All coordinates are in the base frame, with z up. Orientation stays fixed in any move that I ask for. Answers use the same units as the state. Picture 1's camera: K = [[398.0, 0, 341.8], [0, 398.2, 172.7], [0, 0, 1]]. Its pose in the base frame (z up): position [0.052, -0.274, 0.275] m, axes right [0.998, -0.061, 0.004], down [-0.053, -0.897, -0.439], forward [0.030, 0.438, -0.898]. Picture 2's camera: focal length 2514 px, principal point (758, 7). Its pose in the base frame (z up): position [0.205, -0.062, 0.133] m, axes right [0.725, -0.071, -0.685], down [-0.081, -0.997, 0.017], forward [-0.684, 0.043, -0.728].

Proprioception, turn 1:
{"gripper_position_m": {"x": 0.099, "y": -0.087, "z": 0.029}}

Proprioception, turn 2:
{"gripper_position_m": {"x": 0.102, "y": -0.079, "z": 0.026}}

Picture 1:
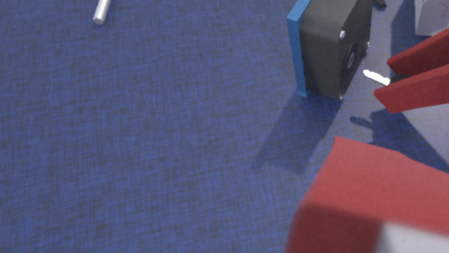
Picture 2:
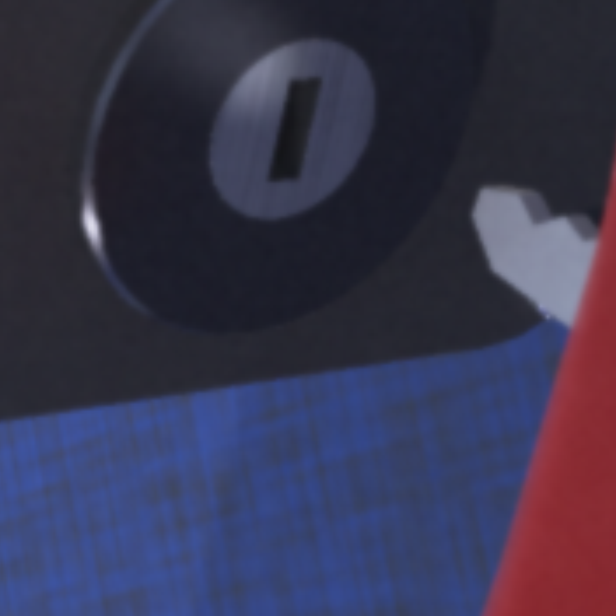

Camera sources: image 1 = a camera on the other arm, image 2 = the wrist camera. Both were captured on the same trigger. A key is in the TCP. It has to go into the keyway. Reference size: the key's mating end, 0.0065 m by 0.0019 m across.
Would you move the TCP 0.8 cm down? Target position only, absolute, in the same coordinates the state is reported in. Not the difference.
{"x": 0.102, "y": -0.079, "z": 0.018}
